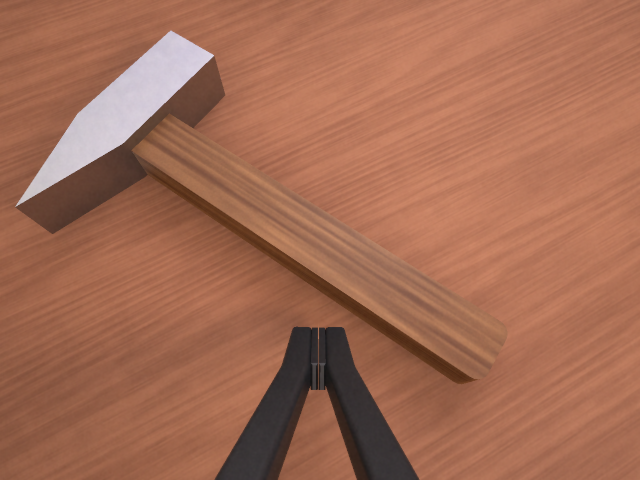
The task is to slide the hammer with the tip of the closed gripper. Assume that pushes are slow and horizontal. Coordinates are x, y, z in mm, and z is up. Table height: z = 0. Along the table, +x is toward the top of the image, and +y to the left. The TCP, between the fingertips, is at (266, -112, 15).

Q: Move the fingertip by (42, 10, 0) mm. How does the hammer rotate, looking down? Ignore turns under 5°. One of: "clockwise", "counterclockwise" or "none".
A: counterclockwise
